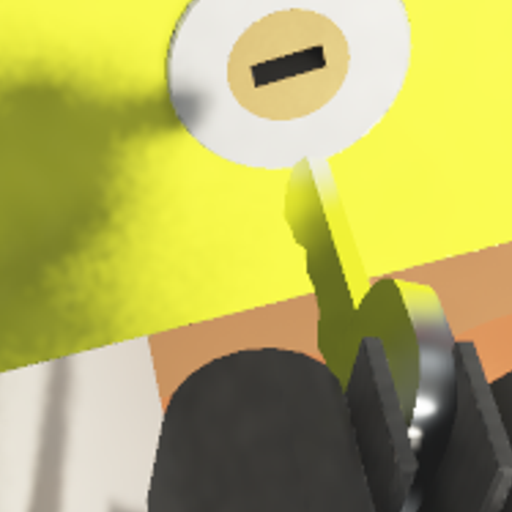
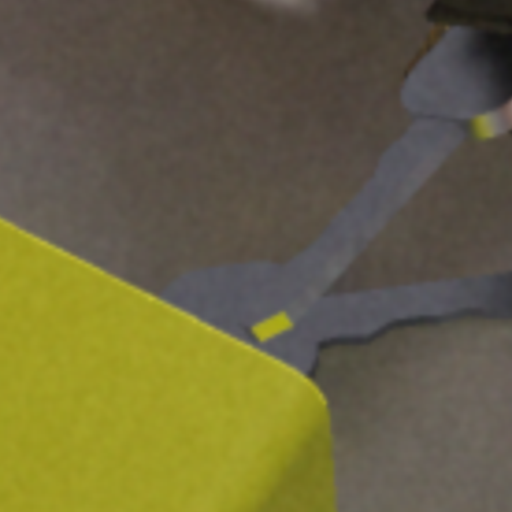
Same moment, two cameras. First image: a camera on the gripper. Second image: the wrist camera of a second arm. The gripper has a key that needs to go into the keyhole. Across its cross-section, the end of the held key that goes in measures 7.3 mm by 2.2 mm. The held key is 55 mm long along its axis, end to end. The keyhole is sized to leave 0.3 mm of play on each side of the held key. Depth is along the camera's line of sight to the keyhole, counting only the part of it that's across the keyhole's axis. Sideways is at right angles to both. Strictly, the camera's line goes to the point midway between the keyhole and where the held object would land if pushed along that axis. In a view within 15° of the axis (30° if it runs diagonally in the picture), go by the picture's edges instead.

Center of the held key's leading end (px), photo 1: (300,177)
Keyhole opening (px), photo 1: (288,66)
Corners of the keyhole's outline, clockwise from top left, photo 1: (249,65), (321,43), (326,66), (255,87)
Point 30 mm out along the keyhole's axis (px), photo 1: (317,229)
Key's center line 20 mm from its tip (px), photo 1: (329,275)
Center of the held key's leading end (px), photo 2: (250,333)
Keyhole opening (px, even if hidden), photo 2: (155,467)
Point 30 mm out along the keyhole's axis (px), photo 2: (311,262)
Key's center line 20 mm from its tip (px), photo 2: (365,207)
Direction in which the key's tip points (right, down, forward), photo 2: [-0.59, 0.66, -0.47]
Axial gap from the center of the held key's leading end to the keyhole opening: 19.3 mm
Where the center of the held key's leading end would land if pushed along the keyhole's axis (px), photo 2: (147,467)
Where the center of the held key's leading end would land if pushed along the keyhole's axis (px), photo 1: (282,76)
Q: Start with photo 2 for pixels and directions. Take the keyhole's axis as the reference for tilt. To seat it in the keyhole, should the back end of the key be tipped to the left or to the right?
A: left
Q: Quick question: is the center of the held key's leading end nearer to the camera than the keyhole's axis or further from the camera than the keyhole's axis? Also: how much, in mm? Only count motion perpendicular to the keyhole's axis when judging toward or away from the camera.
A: 1.2 mm further
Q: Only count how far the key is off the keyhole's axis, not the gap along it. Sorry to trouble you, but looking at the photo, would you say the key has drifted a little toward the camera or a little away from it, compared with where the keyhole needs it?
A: away
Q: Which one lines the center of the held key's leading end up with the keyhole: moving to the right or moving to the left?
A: Right
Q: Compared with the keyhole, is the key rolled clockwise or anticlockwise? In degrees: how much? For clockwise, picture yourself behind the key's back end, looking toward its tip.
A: 58° anticlockwise
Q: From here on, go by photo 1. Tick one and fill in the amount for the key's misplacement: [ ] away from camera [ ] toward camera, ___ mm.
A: Away from camera, 1.1 mm
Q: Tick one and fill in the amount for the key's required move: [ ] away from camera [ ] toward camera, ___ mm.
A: Toward camera, 1.1 mm
